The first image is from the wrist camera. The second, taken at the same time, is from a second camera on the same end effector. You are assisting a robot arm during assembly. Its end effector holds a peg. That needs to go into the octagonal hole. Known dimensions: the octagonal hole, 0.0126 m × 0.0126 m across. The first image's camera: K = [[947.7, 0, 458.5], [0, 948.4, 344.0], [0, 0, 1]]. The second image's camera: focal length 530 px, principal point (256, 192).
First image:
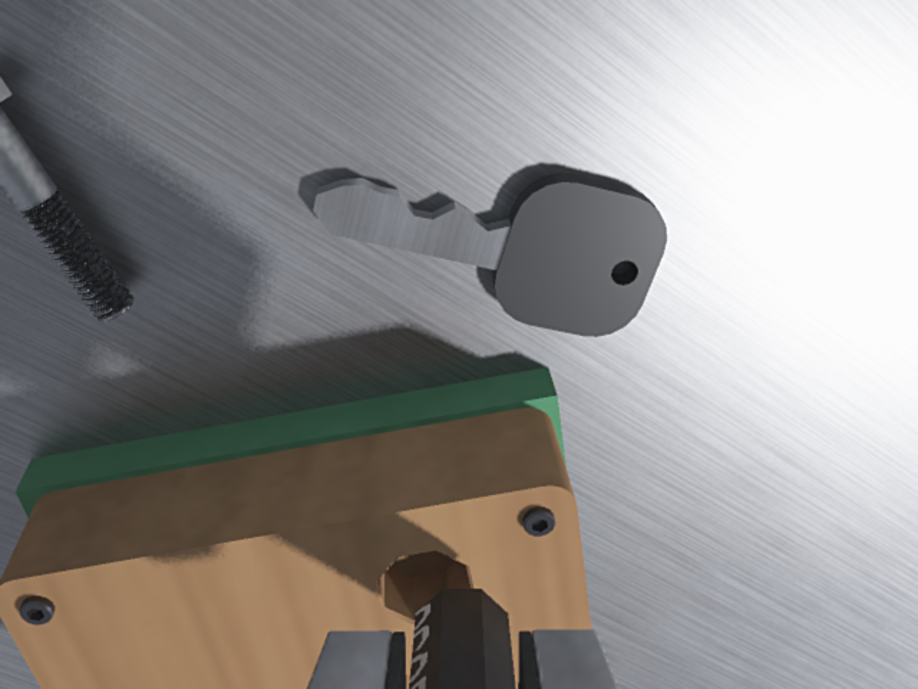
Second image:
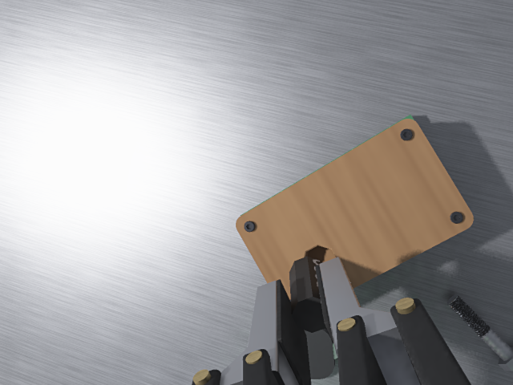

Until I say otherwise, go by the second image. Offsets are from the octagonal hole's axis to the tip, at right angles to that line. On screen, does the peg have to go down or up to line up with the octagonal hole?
Up

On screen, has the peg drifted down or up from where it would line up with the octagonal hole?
Down

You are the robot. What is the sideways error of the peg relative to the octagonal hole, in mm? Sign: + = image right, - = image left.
-3.9 mm

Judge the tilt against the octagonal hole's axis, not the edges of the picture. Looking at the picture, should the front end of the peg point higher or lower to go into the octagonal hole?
lower

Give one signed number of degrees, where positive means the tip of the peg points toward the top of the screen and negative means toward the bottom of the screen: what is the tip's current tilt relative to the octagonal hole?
15

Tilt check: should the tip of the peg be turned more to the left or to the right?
right

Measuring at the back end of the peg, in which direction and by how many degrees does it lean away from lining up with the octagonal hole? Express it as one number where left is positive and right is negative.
-11°
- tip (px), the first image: (462, 631)
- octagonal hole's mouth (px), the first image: (425, 588)
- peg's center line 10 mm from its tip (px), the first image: (462, 672)
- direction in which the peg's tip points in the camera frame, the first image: [0.00, -0.21, 0.98]
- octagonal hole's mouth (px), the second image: (320, 262)
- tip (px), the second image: (306, 272)
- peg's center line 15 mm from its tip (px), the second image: (309, 292)
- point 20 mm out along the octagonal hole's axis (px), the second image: (313, 273)
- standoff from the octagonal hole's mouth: 8.7 mm
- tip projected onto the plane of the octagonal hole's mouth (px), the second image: (310, 267)
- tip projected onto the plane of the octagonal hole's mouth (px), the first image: (456, 584)

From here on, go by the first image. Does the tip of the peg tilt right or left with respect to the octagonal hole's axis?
right

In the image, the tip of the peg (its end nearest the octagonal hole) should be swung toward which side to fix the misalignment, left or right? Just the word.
left
